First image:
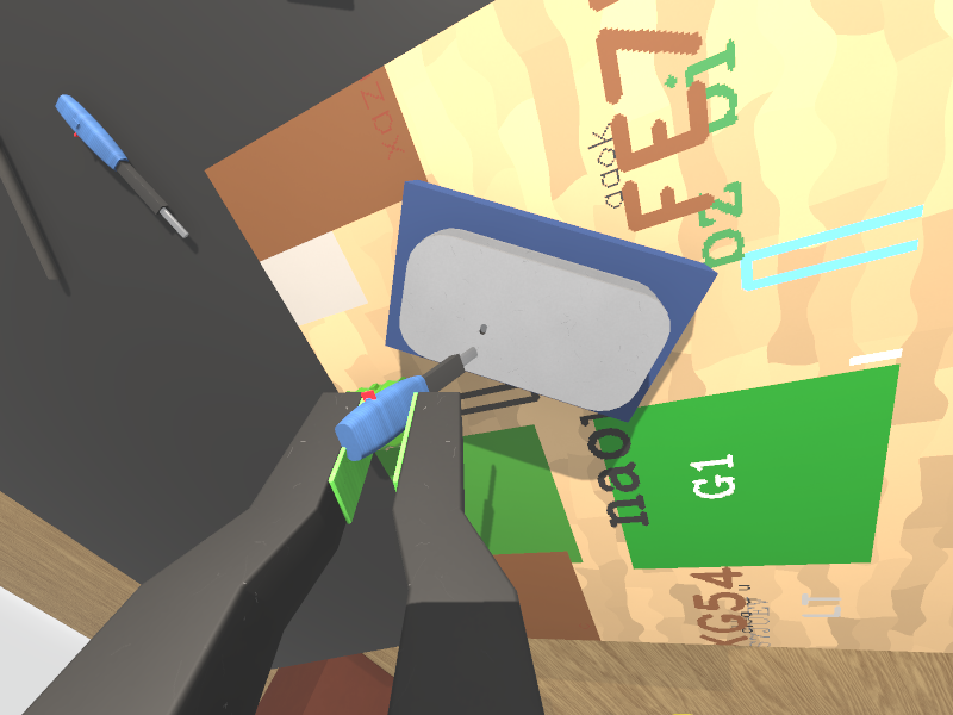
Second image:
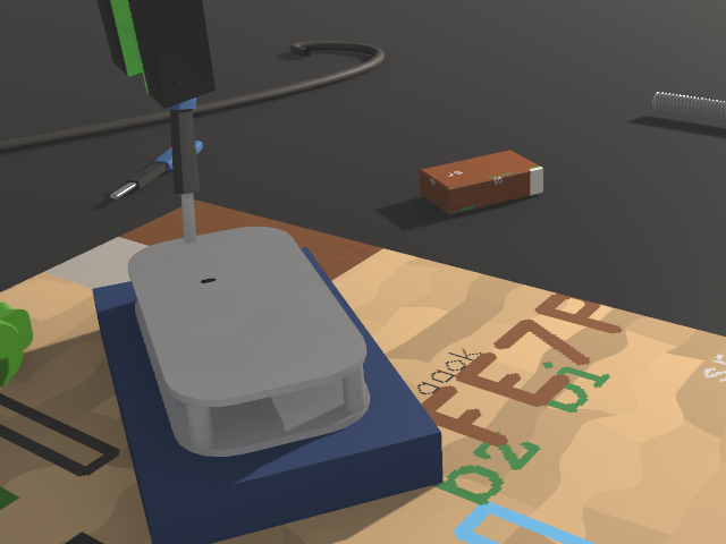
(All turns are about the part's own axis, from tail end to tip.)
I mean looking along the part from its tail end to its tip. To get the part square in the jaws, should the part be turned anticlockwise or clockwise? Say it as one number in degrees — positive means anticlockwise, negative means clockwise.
-19
